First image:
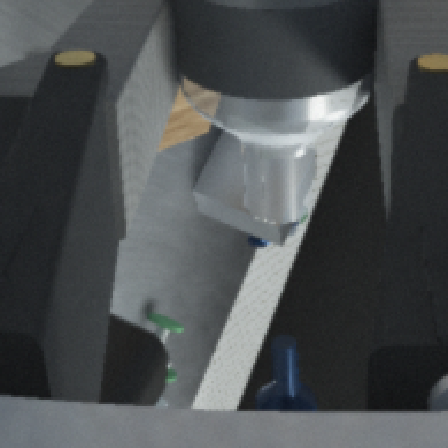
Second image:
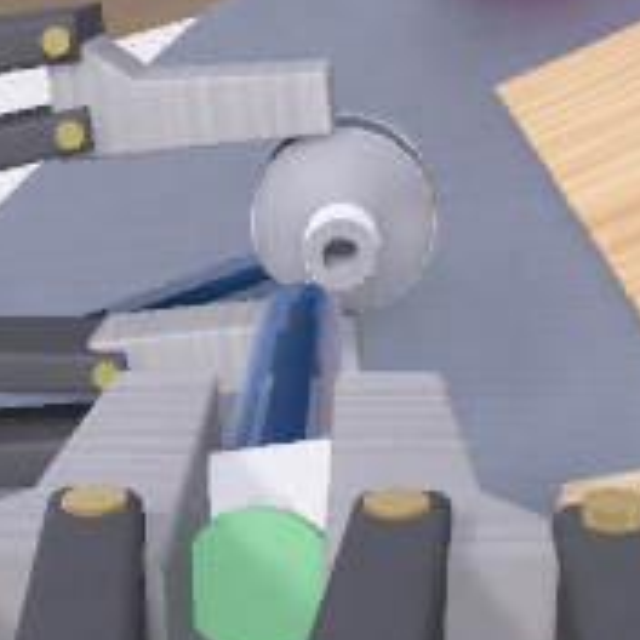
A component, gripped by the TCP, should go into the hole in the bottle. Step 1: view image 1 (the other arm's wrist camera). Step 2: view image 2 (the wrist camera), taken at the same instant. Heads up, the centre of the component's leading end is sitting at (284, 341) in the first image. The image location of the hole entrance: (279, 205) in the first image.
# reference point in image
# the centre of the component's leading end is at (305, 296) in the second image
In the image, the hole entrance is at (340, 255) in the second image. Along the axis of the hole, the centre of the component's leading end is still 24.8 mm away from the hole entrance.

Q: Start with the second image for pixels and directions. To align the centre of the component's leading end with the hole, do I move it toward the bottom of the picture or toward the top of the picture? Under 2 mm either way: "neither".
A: neither

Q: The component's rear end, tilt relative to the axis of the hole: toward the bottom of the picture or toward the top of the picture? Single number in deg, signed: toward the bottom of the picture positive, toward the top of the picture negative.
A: 0

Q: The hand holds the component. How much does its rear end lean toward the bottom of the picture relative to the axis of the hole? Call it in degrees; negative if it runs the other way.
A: 0

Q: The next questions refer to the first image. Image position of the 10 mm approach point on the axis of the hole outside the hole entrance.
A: (280, 256)

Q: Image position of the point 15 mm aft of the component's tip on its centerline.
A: (286, 405)

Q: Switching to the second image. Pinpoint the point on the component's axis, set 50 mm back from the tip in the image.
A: (286, 418)

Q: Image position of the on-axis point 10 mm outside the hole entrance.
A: (339, 271)

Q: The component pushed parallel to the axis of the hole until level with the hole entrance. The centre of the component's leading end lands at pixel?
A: (311, 254)

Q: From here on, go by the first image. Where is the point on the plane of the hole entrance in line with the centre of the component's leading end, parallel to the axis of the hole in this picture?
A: (281, 220)
